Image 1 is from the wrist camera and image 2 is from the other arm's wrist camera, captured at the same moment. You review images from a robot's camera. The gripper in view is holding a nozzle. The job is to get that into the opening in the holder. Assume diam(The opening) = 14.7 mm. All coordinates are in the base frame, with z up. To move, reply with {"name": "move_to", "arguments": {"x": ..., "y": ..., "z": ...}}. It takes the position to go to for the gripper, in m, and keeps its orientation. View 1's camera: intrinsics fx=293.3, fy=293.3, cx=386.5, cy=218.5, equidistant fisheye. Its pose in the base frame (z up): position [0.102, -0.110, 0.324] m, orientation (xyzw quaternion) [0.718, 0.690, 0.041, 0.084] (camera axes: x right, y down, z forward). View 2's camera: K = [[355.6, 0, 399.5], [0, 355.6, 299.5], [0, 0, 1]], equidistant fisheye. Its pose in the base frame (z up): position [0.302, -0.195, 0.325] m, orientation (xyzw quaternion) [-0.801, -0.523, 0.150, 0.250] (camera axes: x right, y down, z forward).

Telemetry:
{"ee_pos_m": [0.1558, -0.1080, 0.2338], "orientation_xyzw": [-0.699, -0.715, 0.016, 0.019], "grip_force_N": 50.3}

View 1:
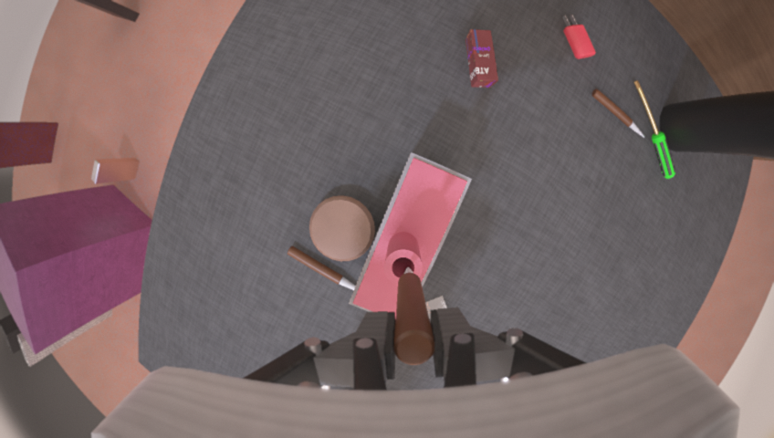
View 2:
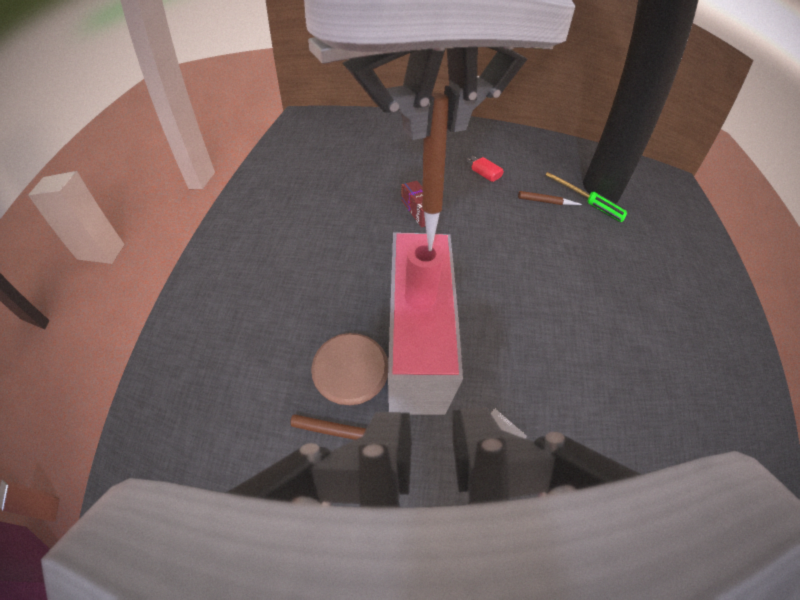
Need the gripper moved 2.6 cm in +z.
{"name": "move_to", "arguments": {"x": 0.1558, "y": -0.1080, "z": 0.2598}}
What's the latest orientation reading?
[-0.699, -0.715, 0.016, 0.019]
